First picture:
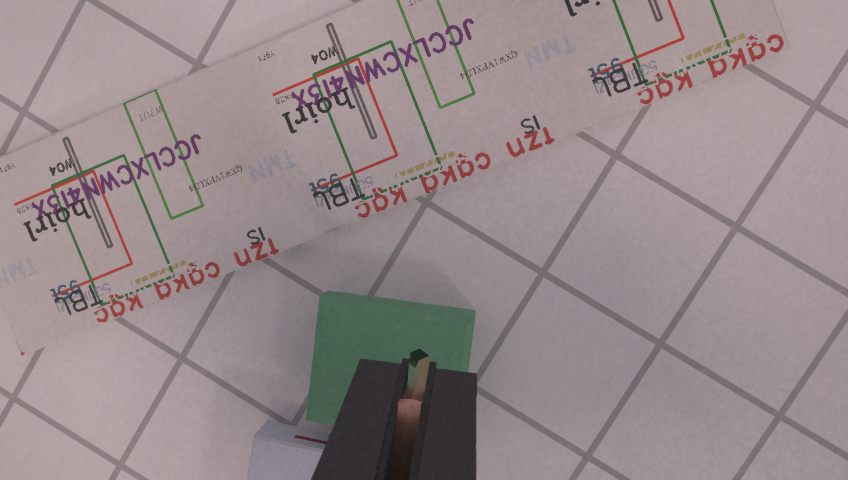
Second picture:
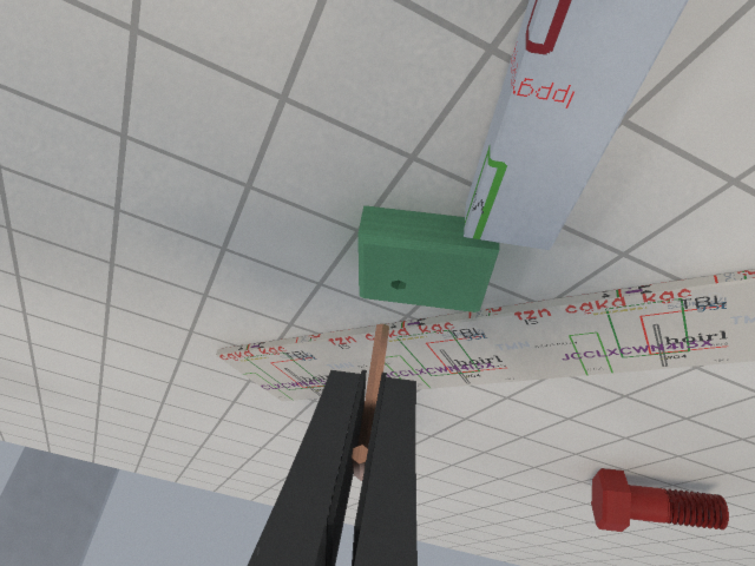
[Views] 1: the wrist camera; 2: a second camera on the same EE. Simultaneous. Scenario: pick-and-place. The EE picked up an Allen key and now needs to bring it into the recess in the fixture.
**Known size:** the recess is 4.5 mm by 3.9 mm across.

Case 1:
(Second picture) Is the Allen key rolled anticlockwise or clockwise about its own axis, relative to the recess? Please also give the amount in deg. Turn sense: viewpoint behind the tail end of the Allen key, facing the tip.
Anticlockwise, 0.6°
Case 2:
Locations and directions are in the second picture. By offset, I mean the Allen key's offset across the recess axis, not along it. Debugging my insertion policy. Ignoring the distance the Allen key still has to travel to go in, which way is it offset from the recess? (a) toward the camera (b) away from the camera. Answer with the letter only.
b
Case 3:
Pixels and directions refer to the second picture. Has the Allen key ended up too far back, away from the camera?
Yes
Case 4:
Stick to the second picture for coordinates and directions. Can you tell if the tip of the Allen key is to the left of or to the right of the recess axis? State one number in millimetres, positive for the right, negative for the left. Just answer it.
-2.4
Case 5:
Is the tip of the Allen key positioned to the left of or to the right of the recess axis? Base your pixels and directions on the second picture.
Left
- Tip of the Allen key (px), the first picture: (426, 366)
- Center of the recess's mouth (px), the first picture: (418, 359)
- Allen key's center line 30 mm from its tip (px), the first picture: (412, 405)
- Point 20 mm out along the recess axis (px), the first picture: (409, 383)
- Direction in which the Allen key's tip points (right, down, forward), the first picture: [0.08, -0.04, 1.00]
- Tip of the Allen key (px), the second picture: (383, 326)
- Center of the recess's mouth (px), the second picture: (398, 285)
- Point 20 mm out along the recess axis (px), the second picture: (388, 353)
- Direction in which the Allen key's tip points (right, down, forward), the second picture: [0.13, -0.84, 0.53]
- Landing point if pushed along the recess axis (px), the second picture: (388, 287)
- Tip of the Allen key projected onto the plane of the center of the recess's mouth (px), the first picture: (430, 352)
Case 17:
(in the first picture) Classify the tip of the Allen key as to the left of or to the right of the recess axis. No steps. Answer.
Right
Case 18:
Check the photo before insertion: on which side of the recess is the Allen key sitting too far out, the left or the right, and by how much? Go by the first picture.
The right, 2.6 mm
